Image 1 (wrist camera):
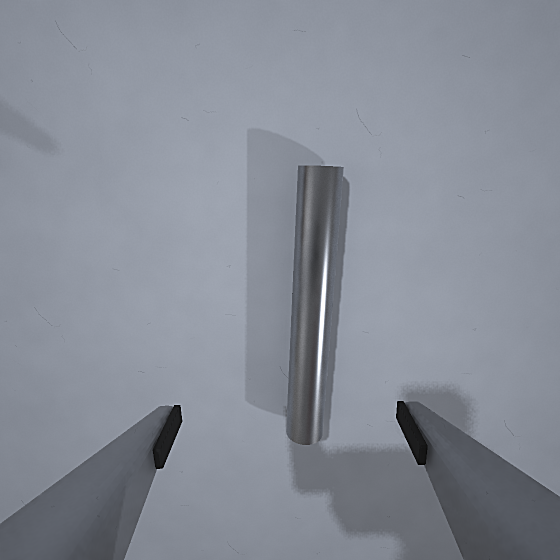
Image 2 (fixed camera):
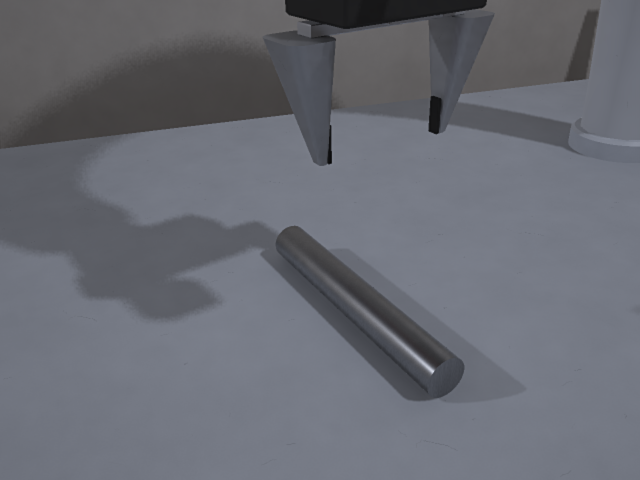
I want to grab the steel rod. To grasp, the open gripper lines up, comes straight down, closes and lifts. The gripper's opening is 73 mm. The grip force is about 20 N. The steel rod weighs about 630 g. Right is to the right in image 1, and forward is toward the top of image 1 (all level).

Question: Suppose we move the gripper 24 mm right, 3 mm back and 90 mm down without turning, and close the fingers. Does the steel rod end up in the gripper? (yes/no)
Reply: no
